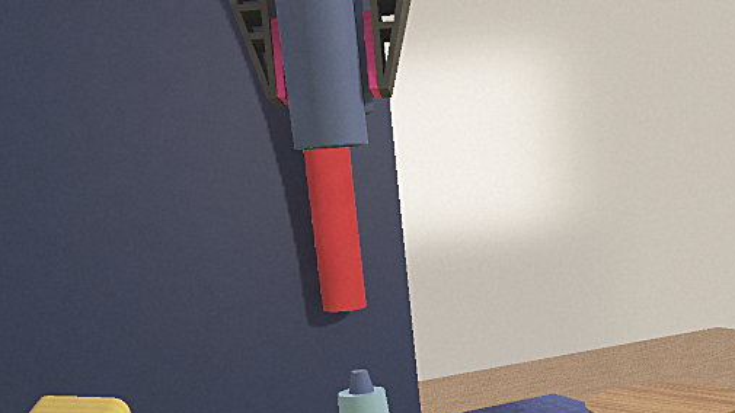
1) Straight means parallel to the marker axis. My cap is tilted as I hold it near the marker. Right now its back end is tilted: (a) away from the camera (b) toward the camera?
b
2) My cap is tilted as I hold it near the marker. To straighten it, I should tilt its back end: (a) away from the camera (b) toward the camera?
a
